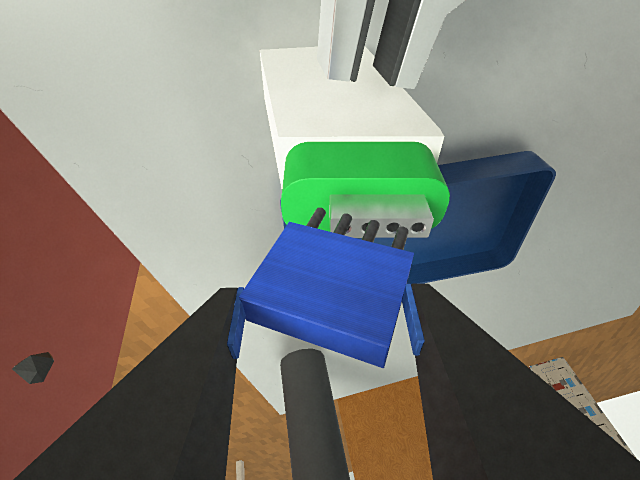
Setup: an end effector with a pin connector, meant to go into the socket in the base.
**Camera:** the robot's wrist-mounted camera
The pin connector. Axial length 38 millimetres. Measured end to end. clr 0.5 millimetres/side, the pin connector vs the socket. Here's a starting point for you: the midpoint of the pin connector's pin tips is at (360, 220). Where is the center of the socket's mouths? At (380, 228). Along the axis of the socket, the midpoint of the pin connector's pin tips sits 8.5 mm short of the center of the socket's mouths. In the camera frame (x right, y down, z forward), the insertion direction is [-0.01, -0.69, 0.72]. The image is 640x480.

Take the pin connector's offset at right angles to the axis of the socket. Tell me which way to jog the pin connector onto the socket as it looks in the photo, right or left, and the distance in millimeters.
Right, 6 millimeters

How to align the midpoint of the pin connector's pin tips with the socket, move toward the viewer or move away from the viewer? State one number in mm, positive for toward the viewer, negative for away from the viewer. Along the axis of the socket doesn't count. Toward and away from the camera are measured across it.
-12

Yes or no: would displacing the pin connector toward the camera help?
No

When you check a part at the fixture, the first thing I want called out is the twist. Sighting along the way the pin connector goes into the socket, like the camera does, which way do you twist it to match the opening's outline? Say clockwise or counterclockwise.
clockwise

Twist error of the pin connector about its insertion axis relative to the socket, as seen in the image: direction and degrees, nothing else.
counterclockwise 2°
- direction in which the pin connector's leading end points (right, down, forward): [0.36, -0.65, 0.67]
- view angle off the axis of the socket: 44°
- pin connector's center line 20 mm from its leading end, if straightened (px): (368, 276)
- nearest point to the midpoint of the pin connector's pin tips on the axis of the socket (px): (384, 247)
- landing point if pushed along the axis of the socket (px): (357, 201)
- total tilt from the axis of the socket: 22°
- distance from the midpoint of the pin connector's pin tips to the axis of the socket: 14 mm
